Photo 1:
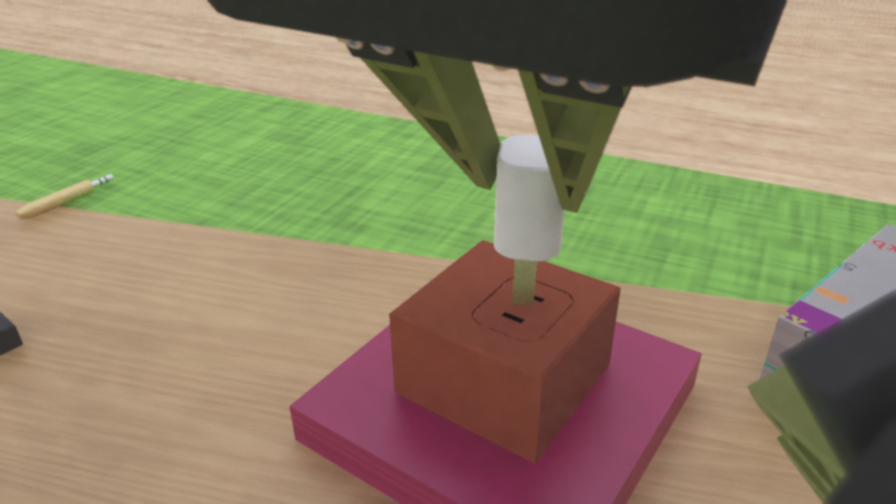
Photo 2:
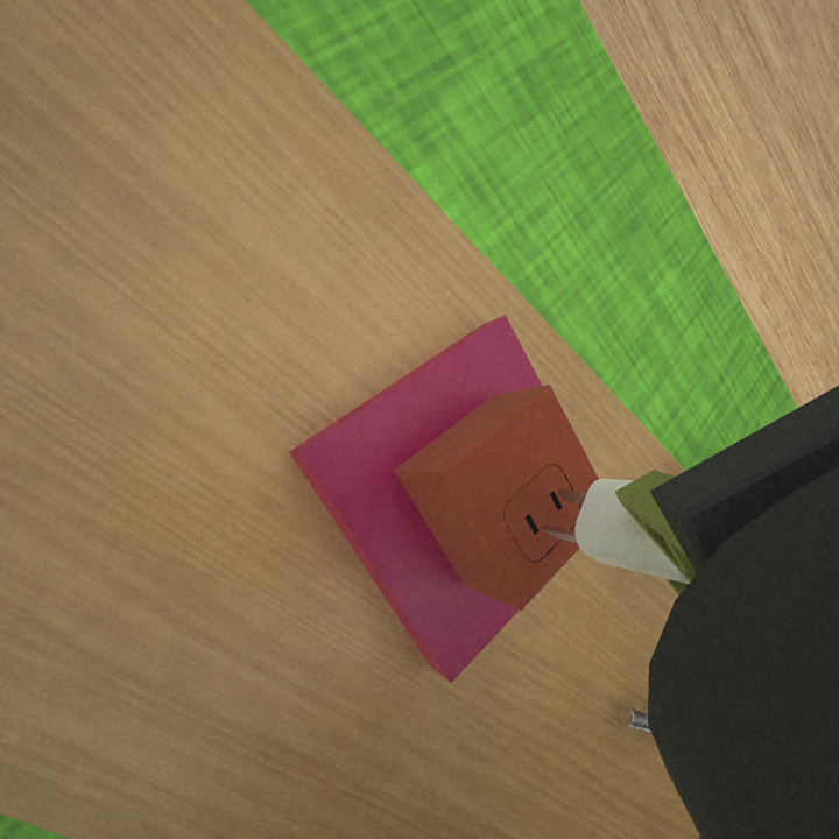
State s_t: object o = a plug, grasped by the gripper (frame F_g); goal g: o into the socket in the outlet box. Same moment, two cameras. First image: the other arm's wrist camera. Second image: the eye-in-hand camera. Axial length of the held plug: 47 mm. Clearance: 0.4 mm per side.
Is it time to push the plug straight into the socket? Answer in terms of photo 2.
No. Roll the plug 26° clockwise, as seen from its tail end. Then slide it straight in.

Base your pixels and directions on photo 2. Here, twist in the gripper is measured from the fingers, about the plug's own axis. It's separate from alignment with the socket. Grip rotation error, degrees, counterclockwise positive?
+22°
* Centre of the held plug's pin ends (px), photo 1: (524, 292)
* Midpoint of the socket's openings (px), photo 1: (523, 307)
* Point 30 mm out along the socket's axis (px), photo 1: (528, 223)
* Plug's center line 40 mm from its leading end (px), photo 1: (532, 173)
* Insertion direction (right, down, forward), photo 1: [0.01, 0.85, 0.53]
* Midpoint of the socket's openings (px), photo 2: (544, 512)
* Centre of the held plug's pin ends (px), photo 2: (556, 513)
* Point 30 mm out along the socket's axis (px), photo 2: (618, 523)
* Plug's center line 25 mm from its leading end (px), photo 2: (621, 523)
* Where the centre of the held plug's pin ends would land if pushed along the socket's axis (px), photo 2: (544, 511)
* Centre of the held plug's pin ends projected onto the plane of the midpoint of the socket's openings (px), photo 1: (523, 306)

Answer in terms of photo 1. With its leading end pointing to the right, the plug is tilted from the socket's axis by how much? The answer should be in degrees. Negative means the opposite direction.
-1
